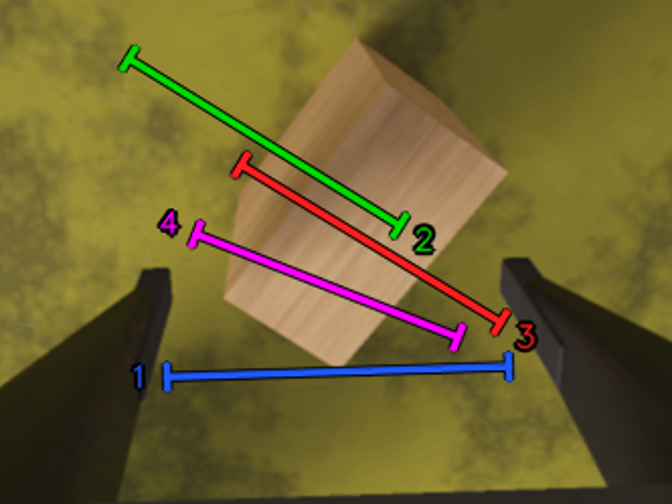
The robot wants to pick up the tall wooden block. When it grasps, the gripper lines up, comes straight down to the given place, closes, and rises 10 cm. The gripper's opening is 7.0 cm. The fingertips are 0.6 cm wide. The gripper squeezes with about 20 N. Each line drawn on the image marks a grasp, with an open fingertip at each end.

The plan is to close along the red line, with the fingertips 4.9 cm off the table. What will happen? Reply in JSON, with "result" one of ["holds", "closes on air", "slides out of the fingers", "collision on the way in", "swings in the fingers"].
{"result": "holds"}
